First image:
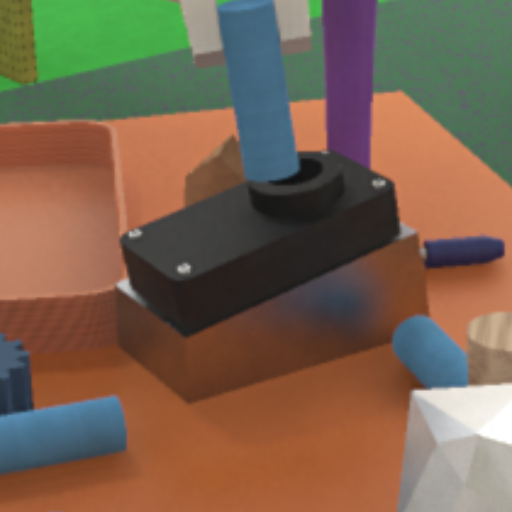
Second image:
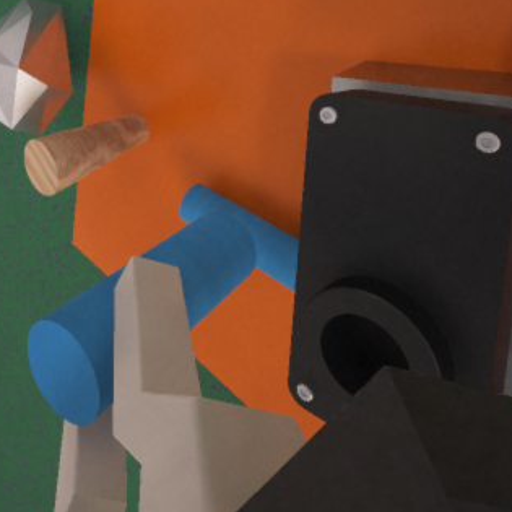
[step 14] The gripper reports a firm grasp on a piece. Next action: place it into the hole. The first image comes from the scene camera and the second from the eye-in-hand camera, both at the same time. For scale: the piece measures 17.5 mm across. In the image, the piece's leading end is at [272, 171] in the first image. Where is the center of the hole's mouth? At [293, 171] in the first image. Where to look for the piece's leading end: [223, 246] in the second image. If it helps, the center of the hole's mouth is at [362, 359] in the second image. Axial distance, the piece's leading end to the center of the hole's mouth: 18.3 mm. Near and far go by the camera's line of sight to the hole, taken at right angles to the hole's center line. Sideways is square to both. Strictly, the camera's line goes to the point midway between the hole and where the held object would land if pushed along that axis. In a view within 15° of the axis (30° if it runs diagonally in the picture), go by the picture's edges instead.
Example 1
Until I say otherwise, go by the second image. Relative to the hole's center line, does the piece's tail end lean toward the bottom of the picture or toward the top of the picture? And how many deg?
Down, 8°

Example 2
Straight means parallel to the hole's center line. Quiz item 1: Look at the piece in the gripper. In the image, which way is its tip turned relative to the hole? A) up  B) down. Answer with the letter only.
A

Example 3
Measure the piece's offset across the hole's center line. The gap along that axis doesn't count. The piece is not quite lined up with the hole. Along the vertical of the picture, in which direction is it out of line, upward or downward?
Upward

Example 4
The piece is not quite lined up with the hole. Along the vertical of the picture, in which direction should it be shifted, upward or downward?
Downward
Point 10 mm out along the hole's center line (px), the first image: [289, 145]
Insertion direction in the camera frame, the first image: [0.15, 0.85, 0.50]
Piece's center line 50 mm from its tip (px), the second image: [79, 357]
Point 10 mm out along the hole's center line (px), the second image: [344, 378]
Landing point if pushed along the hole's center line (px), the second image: [263, 227]
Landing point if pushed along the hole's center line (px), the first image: [281, 222]

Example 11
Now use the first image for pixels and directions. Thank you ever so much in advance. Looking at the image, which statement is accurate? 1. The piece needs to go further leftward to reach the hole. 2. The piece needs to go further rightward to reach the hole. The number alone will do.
2

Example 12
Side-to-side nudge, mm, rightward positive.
7 mm
